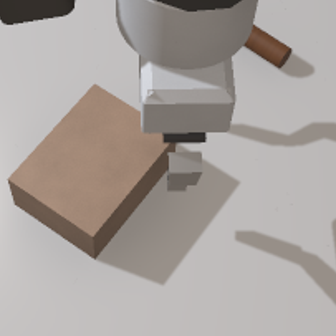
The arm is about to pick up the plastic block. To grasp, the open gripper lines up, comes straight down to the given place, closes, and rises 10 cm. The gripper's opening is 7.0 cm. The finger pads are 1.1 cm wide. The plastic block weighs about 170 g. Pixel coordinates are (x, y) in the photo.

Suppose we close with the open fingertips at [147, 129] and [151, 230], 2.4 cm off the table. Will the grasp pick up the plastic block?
No
